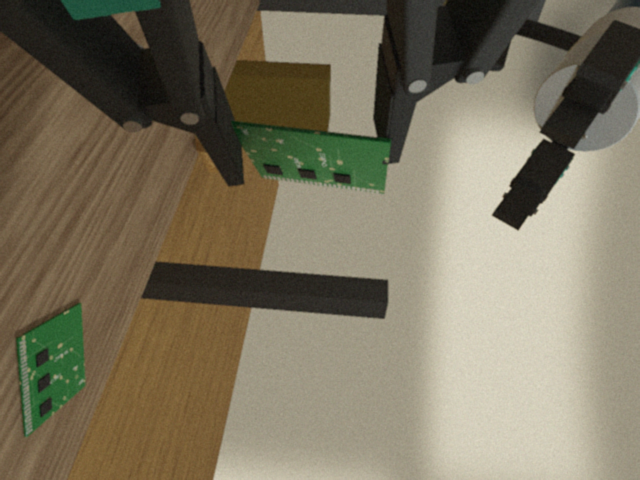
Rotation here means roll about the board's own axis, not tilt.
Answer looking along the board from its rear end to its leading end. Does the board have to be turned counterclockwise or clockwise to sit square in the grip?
counterclockwise

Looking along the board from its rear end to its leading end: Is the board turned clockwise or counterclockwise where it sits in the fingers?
clockwise

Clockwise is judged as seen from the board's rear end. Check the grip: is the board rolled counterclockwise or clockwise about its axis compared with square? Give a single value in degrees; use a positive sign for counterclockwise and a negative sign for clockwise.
-18

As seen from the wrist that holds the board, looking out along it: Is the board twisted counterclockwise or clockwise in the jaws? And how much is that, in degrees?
18° clockwise
